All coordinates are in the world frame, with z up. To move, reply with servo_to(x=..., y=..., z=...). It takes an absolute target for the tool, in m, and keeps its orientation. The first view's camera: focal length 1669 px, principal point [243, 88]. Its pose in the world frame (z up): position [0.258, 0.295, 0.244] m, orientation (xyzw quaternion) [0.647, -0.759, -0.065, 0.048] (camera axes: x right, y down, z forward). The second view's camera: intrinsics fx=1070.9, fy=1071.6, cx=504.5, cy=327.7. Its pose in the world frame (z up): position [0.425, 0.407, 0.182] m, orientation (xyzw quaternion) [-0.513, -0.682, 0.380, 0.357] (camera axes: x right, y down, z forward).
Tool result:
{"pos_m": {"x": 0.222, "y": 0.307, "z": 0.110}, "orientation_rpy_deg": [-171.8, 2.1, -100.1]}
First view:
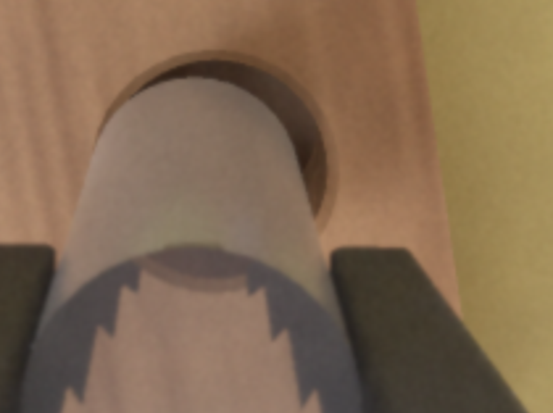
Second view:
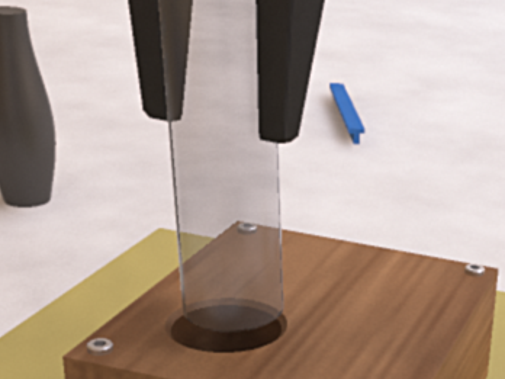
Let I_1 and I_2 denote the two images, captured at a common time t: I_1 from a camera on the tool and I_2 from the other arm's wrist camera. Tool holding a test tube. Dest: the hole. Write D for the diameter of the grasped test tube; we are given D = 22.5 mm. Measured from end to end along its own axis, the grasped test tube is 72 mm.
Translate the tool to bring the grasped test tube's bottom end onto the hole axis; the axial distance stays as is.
servo_to(x=0.221, y=0.305, z=0.110)
